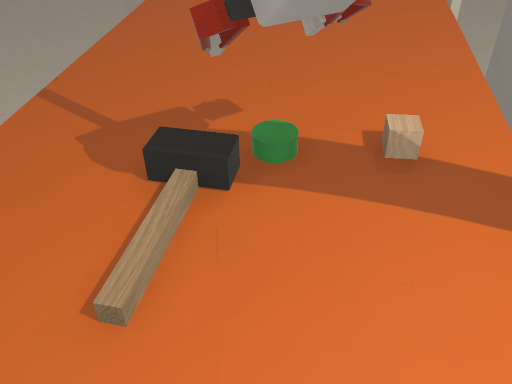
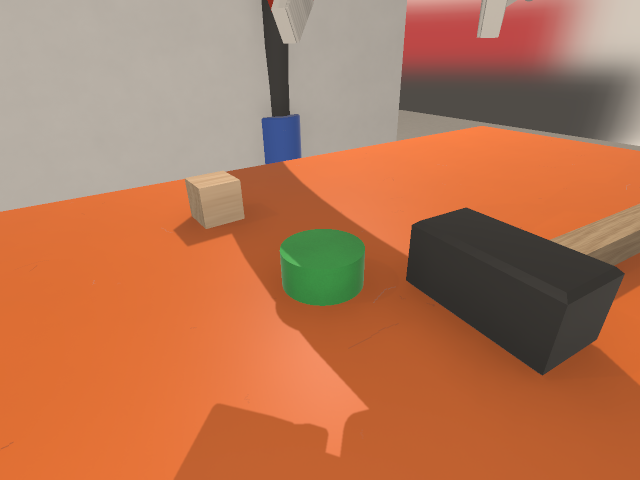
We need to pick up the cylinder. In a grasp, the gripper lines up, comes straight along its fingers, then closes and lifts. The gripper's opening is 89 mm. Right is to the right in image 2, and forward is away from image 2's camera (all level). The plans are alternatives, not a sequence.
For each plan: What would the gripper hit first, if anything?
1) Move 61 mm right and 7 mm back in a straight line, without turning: Nothing
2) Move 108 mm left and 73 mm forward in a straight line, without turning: Nothing
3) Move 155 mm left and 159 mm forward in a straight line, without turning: Nothing
